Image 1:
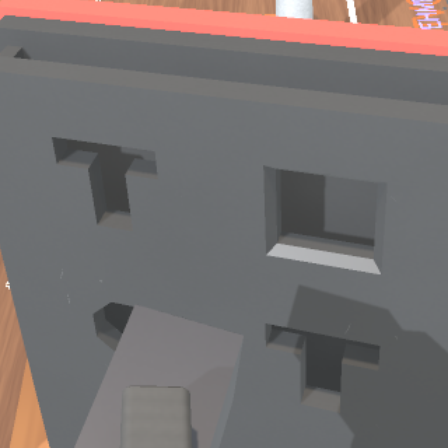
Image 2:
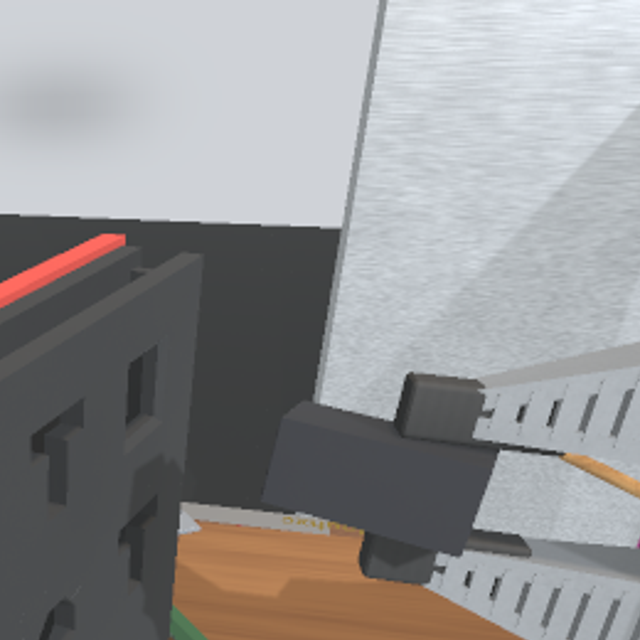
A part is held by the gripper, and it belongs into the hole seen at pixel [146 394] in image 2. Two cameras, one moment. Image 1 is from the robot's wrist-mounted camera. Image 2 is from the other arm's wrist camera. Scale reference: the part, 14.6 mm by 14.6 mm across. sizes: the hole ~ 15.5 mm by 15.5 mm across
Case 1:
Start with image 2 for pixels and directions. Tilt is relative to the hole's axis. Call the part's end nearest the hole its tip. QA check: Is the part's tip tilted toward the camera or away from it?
The tip is tilted 2.5° toward the camera.

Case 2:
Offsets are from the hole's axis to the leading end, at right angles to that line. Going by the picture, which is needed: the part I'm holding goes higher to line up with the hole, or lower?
higher

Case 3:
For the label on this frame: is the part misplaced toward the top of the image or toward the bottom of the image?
Bottom

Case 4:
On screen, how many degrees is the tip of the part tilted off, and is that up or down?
3.1°, up

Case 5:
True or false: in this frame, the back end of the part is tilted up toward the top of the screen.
False

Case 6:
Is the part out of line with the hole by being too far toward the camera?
Yes

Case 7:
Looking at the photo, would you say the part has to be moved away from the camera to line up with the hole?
Yes

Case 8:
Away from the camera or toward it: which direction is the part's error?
Toward the camera.
